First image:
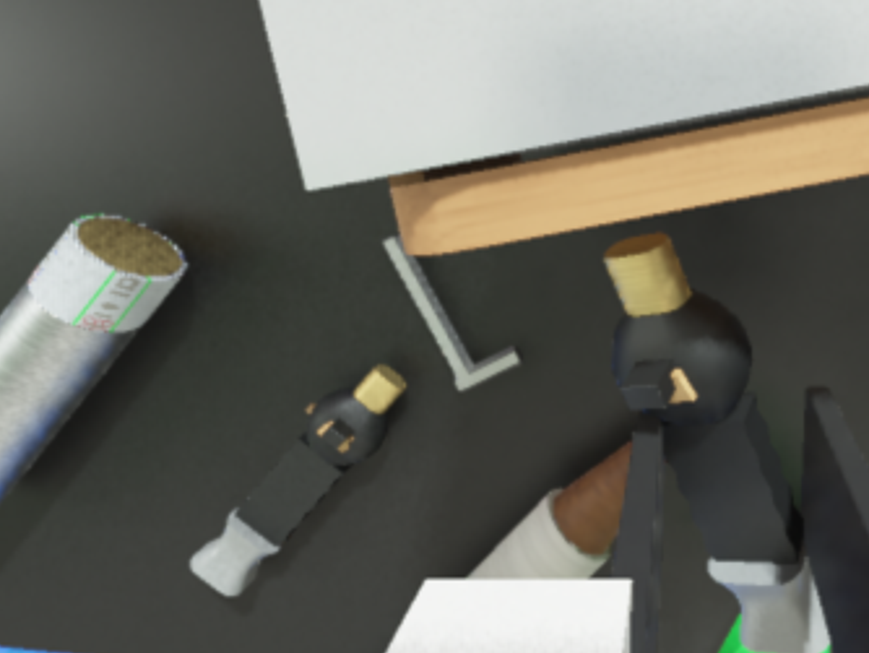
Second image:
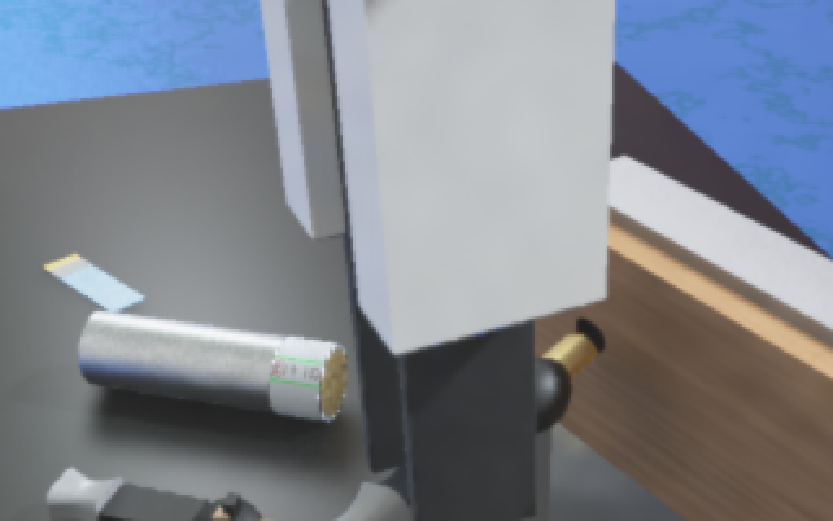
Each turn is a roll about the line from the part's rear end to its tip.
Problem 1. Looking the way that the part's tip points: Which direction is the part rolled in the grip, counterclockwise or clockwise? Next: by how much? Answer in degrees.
20.6 degrees counterclockwise

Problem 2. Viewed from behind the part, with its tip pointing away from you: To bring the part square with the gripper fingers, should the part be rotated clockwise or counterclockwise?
Clockwise

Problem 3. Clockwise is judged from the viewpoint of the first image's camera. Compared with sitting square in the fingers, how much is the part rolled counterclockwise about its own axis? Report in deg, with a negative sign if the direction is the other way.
-20.6

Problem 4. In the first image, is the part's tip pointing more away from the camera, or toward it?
Toward
